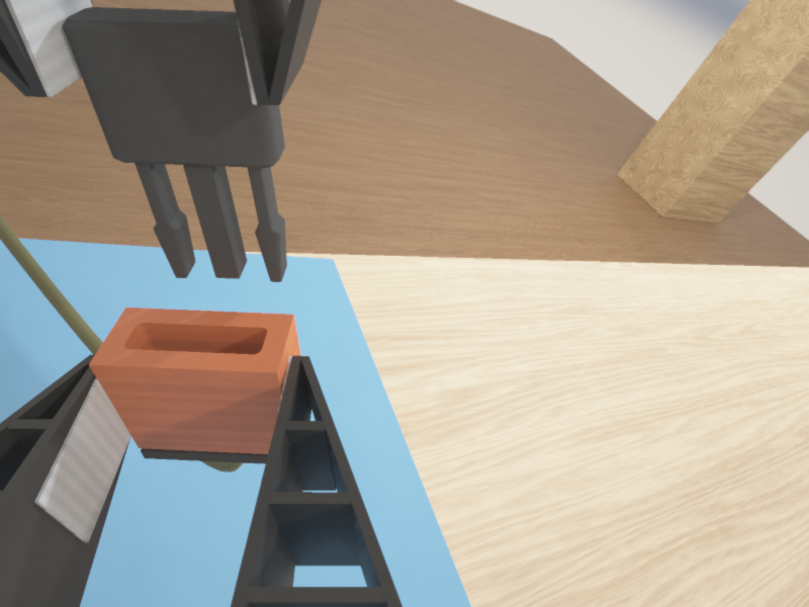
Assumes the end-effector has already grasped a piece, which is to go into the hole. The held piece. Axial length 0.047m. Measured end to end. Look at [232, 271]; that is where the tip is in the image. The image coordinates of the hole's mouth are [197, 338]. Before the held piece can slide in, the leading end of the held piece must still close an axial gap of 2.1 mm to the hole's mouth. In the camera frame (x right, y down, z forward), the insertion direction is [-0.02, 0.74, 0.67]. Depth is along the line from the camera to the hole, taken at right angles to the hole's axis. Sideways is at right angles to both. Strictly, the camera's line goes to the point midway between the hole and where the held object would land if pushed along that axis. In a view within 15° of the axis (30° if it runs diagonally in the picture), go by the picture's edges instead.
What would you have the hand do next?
Shift the piece 10 mm to the left and 14 mm toward the viewer. Then slide it straight in.
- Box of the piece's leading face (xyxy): [174, 260, 287, 282]
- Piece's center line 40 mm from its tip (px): [179, 68]
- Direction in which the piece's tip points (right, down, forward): [-0.02, 0.74, 0.67]
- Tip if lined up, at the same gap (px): [194, 330]
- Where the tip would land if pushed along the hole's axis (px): [234, 278]
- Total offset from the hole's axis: 17 mm
